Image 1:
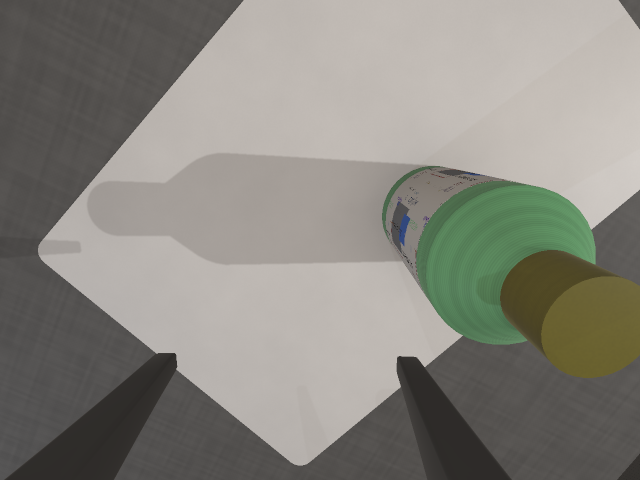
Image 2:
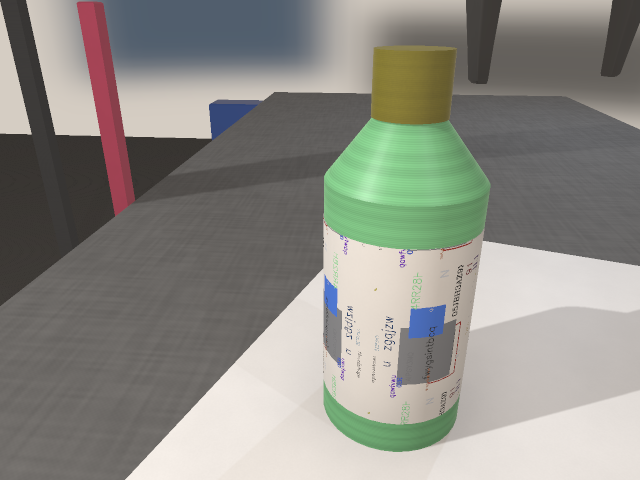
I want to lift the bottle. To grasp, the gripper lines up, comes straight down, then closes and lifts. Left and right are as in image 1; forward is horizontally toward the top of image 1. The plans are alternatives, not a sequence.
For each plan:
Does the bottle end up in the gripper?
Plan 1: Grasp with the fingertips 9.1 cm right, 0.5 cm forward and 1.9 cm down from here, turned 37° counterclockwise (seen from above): No
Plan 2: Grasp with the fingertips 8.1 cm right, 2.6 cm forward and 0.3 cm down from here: Yes
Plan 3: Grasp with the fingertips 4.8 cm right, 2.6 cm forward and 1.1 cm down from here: No
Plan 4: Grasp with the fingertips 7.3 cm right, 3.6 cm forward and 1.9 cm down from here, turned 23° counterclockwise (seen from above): No
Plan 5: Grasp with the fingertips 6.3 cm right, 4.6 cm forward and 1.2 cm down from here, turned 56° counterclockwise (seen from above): No
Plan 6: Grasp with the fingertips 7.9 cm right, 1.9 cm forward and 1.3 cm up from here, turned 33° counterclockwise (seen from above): Yes
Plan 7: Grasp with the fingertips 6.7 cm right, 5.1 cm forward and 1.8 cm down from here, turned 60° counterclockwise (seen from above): No
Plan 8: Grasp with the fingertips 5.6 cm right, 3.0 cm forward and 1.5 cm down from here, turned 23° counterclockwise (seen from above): No
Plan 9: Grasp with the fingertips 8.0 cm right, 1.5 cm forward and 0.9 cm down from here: Yes
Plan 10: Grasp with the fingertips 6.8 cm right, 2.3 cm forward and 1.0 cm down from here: Yes
